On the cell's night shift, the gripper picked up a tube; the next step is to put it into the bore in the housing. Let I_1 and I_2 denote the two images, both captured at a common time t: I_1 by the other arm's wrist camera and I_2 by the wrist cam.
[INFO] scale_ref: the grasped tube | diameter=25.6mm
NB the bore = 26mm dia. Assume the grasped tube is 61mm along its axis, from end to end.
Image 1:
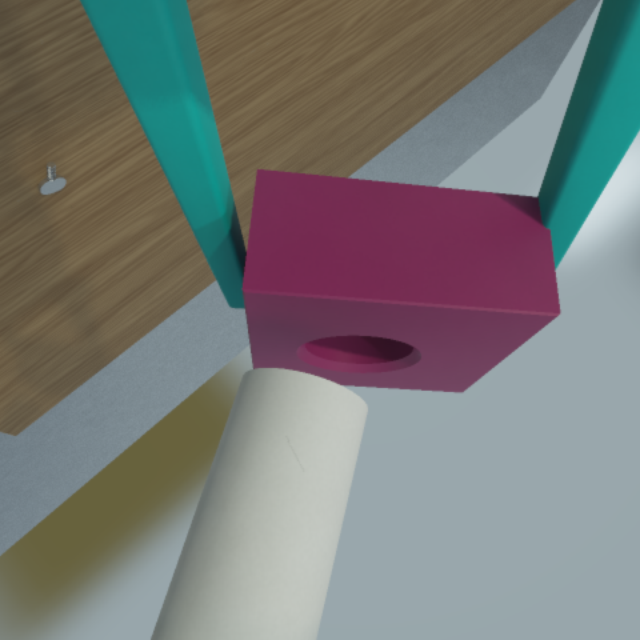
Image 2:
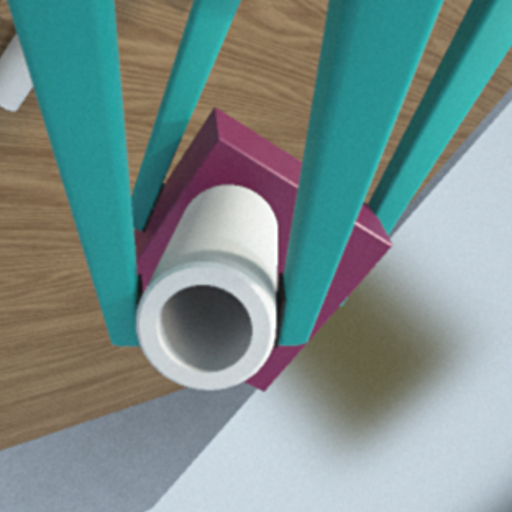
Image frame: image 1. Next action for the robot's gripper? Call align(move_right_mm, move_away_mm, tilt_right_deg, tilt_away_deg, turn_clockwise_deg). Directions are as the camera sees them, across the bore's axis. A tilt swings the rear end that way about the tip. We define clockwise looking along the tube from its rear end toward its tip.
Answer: align(11.3, 18.9, 11, 5, 0)
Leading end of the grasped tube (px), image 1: (305, 395)
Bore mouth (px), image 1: (359, 356)
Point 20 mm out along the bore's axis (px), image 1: (356, 442)
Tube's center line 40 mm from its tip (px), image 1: (239, 625)
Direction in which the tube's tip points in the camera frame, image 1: [0.22, -0.84, 0.50]
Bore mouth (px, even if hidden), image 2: (227, 278)
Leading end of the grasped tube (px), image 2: (228, 233)
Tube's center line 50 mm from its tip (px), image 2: (210, 306)
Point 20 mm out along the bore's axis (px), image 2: (231, 316)
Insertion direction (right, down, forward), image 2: [-0.01, -0.55, 0.84]
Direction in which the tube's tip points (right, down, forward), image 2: [0.12, -0.39, 0.91]
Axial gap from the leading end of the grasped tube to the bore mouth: 14 mm
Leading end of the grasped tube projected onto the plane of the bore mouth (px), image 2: (225, 210)
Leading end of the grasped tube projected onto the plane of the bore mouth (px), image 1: (309, 327)
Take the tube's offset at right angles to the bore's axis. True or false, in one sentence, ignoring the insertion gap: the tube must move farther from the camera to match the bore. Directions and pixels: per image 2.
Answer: True, it must move farther from the camera.
